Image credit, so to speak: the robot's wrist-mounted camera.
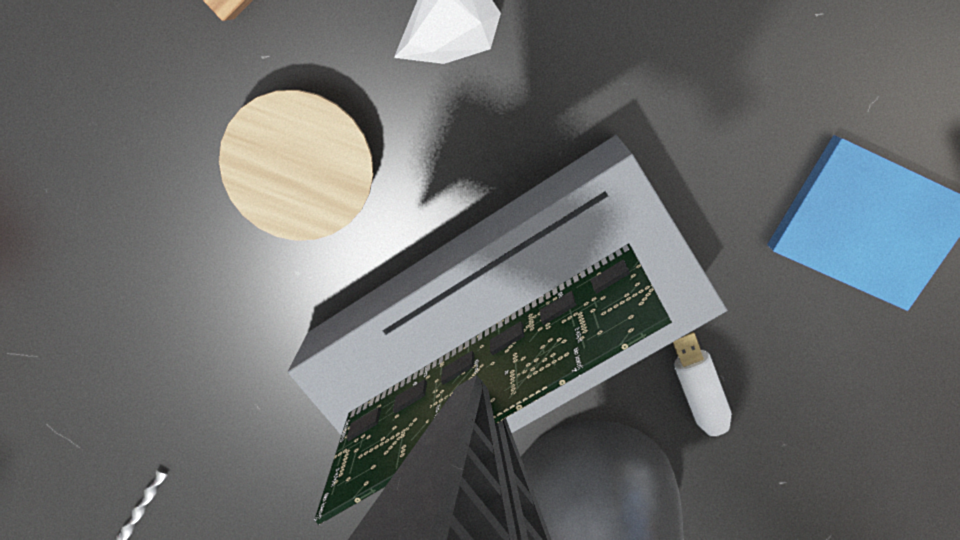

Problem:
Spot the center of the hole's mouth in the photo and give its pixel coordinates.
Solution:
[491, 265]
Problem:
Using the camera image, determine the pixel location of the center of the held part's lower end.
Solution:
[484, 333]
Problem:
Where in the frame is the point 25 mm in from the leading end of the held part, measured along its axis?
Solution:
[483, 382]
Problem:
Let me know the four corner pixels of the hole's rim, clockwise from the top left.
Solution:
[386, 328], [600, 193], [604, 199], [389, 332]
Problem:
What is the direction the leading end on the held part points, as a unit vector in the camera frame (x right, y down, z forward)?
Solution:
[0.01, -0.35, 0.93]
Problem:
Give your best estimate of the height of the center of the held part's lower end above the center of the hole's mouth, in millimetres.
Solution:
54.3 mm
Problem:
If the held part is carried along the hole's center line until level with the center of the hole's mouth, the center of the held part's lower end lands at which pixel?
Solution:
[484, 260]
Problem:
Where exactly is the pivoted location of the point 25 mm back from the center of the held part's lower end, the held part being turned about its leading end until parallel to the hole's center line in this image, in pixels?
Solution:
[483, 381]
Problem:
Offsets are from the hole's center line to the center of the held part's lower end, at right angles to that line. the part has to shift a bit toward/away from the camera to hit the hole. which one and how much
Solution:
away, 1.9 mm
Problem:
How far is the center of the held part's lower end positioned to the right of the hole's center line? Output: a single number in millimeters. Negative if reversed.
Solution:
-2.2
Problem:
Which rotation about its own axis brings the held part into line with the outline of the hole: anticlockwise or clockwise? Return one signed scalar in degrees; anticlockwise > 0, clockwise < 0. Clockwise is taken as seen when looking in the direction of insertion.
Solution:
0
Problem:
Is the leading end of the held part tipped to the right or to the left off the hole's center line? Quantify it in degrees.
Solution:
0 deg
